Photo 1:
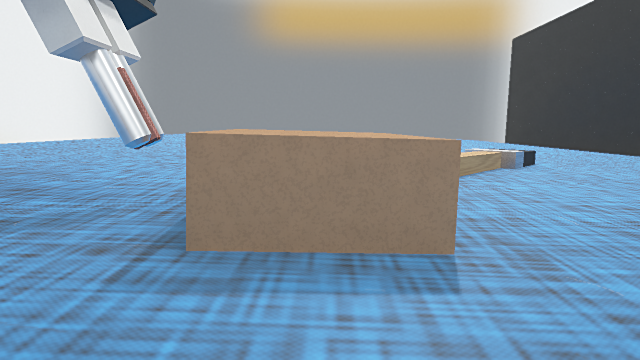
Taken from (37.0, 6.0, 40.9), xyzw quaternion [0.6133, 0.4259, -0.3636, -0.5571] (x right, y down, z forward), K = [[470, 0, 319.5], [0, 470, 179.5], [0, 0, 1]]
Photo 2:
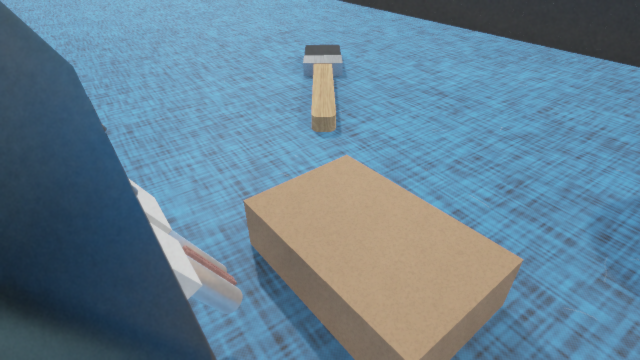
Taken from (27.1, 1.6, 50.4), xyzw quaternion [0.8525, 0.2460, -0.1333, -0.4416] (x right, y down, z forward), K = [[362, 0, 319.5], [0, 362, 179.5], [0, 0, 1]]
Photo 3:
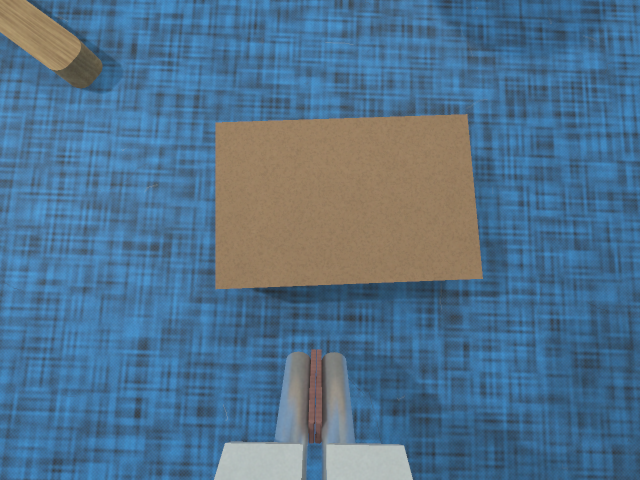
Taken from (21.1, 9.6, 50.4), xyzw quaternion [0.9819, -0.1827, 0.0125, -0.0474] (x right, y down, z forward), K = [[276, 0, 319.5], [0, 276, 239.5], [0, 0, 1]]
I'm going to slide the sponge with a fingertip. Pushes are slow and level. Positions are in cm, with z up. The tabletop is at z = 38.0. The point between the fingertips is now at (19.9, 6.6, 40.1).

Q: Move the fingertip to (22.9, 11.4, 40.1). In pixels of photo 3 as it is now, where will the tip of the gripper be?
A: (344, 207)

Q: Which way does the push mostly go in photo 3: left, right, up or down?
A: up

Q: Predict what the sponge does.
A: It slides along with almost no turn.
